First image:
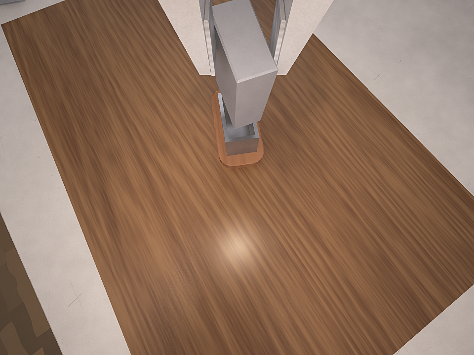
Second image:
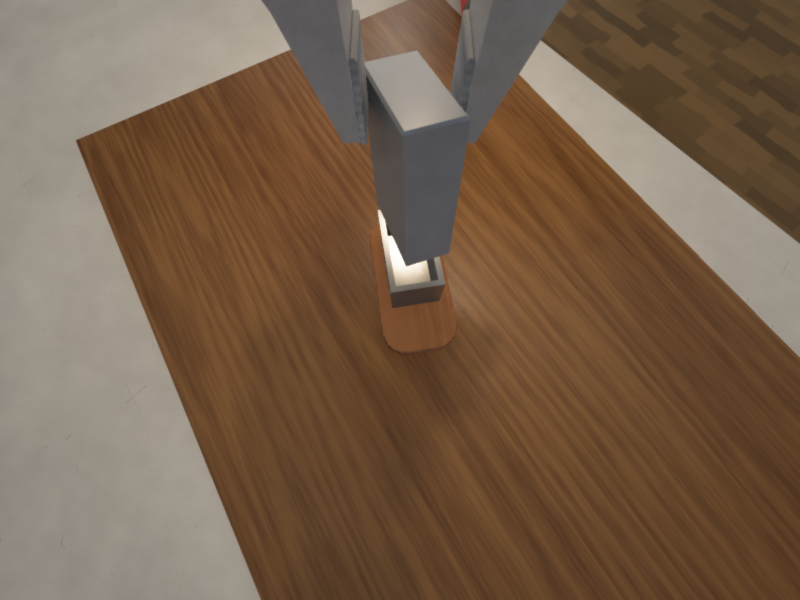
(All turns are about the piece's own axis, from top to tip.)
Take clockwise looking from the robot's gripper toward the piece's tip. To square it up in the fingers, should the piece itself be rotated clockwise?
Yes
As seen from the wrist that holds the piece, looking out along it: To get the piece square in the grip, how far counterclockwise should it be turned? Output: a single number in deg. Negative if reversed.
-20
